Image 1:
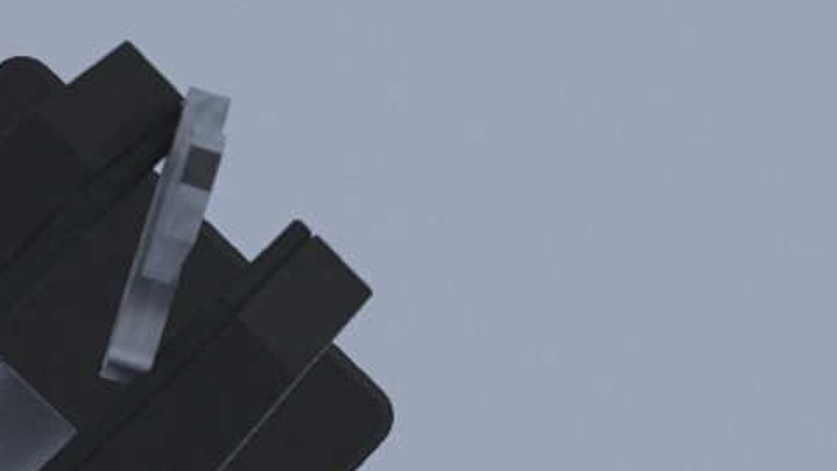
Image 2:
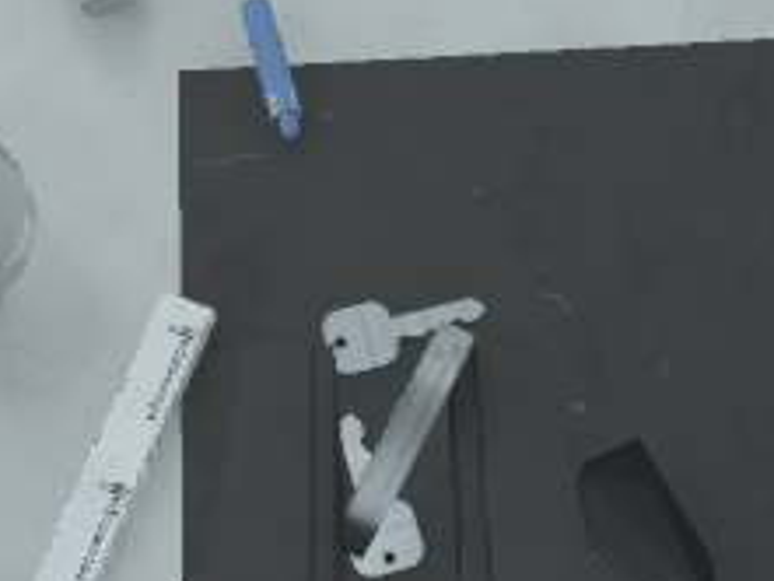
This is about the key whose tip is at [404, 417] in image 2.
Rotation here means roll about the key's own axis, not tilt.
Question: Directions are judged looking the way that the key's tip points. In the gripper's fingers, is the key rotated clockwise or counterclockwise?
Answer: clockwise
